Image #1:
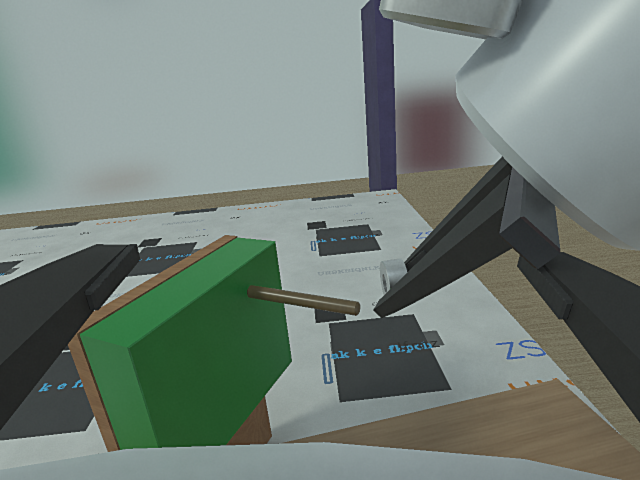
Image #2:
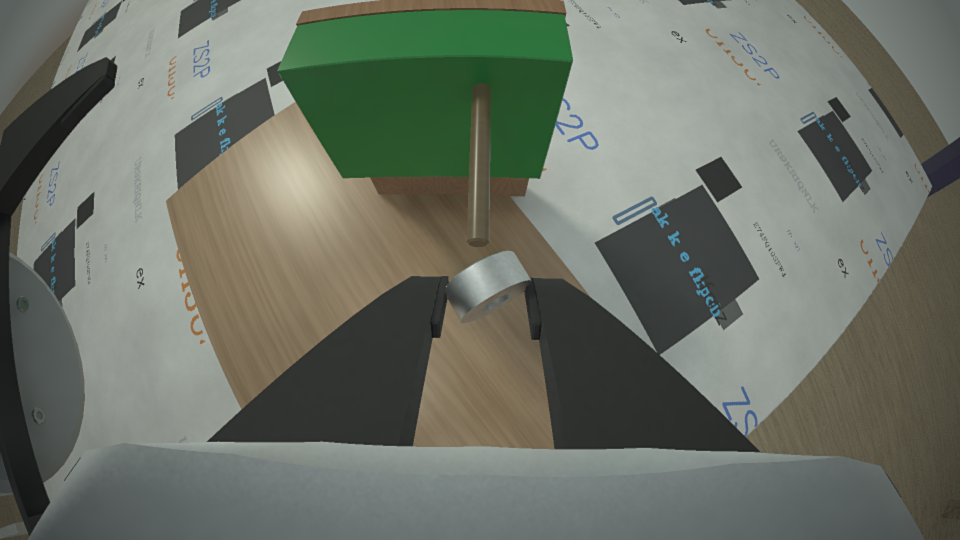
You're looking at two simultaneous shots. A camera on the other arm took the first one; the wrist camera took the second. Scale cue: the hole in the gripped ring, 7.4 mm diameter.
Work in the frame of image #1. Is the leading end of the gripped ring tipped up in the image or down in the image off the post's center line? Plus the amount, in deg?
down, 16.6°
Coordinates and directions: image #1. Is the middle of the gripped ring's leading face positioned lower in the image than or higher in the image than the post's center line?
higher
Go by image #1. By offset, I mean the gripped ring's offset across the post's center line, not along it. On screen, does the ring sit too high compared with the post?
Yes
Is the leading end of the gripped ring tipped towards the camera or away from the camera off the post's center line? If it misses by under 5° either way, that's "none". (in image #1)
towards
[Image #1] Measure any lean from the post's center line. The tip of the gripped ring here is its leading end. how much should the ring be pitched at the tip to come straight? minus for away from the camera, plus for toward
-25.5°
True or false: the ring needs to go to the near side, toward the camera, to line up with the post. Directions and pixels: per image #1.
False
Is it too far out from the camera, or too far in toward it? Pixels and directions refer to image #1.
Too far in toward the camera, 6.3 mm.
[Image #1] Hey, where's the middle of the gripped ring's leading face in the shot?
x=384, y=283
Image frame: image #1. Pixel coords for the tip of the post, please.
x=358, y=308
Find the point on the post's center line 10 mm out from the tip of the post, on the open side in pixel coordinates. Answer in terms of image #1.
x=381, y=312
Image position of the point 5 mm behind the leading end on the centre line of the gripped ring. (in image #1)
x=397, y=281
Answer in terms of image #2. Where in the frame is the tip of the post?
x=477, y=244
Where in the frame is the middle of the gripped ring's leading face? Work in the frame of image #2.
x=479, y=272
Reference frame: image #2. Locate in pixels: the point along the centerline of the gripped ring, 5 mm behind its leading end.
x=490, y=291
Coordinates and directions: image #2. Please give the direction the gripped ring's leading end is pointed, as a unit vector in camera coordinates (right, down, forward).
[-0.48, -0.83, 0.27]
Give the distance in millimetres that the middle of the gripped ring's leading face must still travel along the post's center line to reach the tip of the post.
11.6 mm
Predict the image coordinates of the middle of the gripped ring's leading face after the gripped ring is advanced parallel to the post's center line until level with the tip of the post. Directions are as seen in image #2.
x=480, y=225
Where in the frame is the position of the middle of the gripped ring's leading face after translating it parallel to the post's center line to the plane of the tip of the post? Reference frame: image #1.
x=357, y=279
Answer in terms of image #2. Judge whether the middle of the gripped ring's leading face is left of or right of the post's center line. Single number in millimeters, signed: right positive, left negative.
0.5
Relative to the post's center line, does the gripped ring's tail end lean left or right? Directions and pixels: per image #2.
right
